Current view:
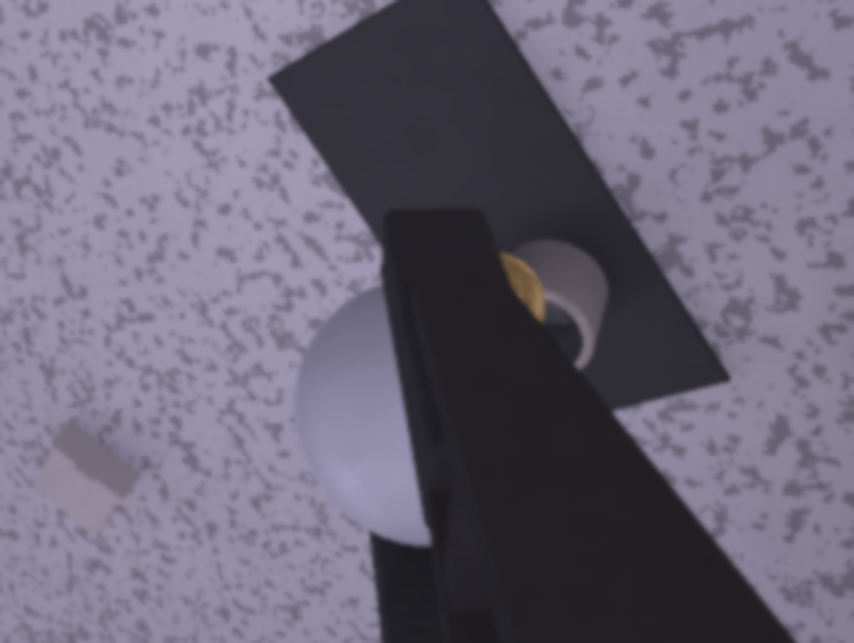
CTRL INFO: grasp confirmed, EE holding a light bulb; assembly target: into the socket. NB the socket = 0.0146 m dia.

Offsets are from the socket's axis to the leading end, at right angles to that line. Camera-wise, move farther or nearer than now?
Farther
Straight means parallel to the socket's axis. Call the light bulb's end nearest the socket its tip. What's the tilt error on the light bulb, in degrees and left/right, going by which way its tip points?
5° right
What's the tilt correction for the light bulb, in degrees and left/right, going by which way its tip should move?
5° left
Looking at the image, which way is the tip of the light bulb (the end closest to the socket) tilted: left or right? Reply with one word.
right
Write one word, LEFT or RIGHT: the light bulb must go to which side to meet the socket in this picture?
RIGHT
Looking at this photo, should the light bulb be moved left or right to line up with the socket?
It should be moved right.
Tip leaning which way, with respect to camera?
Away from the camera.
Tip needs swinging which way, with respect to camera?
Toward the camera.
